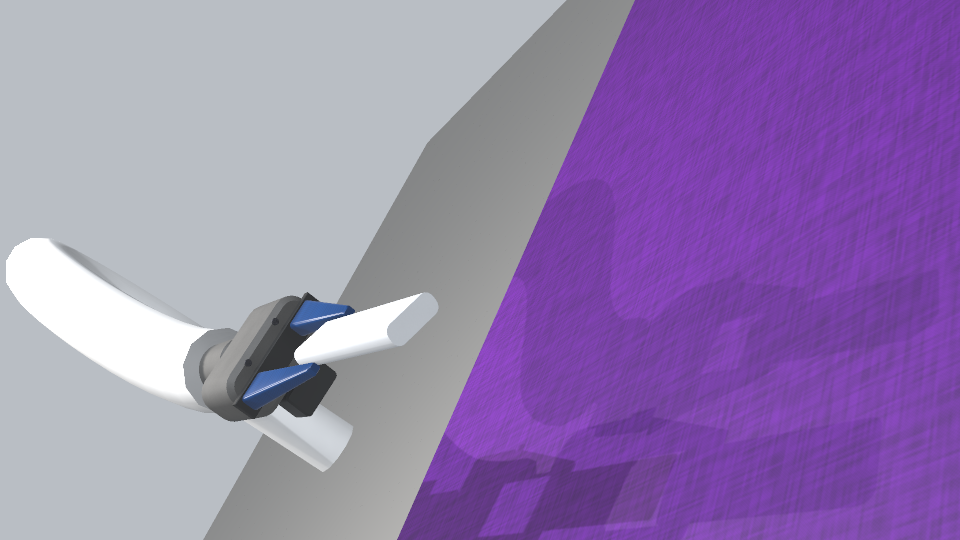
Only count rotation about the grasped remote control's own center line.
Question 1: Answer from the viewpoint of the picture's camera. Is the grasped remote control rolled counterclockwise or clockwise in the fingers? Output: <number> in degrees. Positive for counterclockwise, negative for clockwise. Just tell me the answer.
-15
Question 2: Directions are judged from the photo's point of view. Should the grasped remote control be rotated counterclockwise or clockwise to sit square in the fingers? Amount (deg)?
Counterclockwise, 15°
